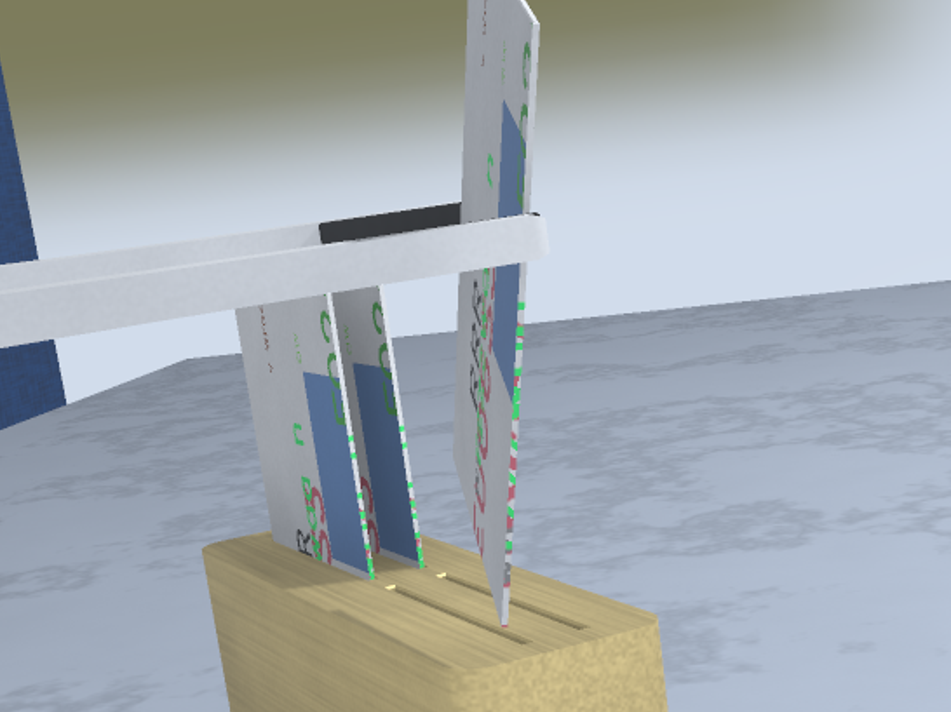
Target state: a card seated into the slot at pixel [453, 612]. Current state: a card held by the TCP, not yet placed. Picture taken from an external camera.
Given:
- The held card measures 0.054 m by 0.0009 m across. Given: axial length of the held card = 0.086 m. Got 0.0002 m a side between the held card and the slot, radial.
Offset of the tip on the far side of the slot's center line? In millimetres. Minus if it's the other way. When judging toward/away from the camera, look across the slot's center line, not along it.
-13.8

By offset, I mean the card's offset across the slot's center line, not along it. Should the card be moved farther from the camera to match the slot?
Yes

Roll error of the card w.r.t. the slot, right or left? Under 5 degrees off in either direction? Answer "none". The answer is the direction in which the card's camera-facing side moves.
left

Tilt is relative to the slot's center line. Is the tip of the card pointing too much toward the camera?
No

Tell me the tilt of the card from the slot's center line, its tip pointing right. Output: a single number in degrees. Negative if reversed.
-9

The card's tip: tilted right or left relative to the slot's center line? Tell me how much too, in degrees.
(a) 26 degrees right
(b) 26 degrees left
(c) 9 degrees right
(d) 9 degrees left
d
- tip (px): (478, 536)
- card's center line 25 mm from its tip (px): (484, 390)
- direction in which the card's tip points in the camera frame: [-0.06, 0.84, 0.55]
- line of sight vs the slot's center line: 76 degrees
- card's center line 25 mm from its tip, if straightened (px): (456, 377)
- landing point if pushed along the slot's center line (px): (490, 628)
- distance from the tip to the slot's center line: 14.9 mm
